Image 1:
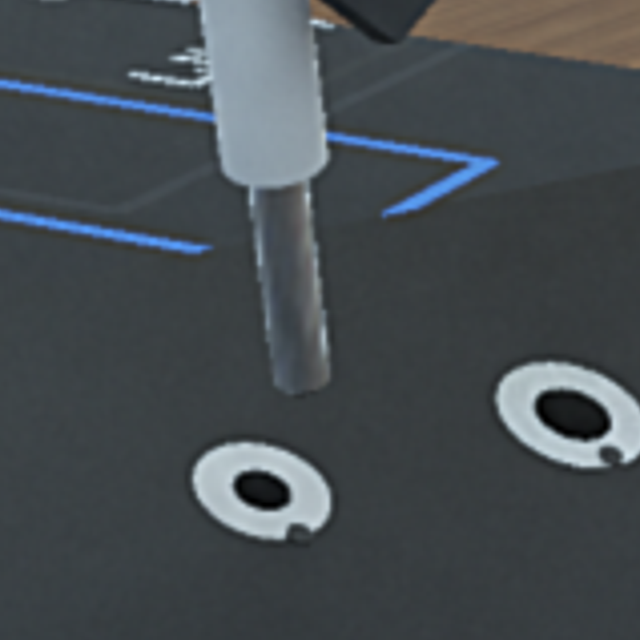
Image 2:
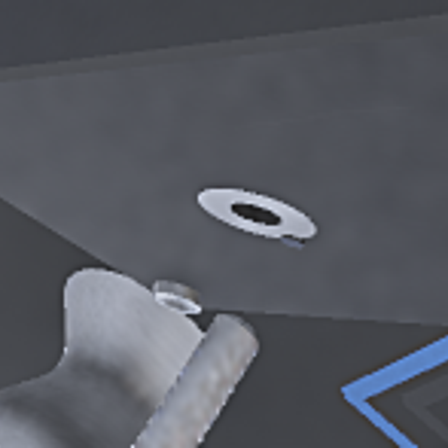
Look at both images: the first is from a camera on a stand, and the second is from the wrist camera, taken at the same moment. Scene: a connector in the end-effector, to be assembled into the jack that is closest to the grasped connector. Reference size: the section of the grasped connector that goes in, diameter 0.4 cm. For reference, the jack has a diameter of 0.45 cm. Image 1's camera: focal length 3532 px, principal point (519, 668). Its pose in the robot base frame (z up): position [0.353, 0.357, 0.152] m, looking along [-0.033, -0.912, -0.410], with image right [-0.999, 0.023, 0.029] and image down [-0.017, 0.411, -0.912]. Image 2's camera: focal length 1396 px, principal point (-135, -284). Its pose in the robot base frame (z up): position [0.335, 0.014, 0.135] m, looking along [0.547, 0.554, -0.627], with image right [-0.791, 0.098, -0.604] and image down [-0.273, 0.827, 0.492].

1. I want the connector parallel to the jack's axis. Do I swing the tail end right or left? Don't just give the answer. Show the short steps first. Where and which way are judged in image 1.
Tip at (303, 384)
20 mm back along its center line: (271, 134)
If it were straight, that would be at (372, 156)
The difference has a component of 103.0 px left
At about 15.12 px/mm, that's 103.0 / 15.12 = 6.8 mm
Its tail end leans asin(6.8 / 20) = 20° that way, so its tip points right
Answer: right
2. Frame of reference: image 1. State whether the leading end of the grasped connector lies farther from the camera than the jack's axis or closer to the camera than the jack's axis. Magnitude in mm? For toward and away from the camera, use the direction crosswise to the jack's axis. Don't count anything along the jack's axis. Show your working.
Image 1: tip at (303, 384), jack at (262, 490)
Image 2: tip at (241, 325), jack at (256, 213)
Let g be the gap along the axis, d the offset away from image 1's camera, and s the offset to the right in image 1
s ≈ 0.6 mm
In image 1 it looks 7.9 mm out along the axis: 0.77 g + 0.64 d = 7.9
In image 2 it looks 8.9 mm out along the axis: 0.95 g - 0.32 d = 8.9
Solving: g = 9.6 mm, d = 0.8 mm
Answer: farther, 0.8 mm
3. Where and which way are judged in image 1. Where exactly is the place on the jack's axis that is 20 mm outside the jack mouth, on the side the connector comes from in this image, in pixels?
(327, 273)
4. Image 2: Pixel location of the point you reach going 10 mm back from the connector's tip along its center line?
(176, 428)
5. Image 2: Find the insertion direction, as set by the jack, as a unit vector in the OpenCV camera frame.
[0.34, -0.78, 0.53]
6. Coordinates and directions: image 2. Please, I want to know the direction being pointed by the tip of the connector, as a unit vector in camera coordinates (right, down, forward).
[0.64, -0.64, 0.42]
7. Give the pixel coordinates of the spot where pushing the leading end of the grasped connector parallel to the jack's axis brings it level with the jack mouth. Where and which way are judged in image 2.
(263, 212)
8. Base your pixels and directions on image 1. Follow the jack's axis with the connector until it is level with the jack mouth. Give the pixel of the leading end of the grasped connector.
(272, 486)
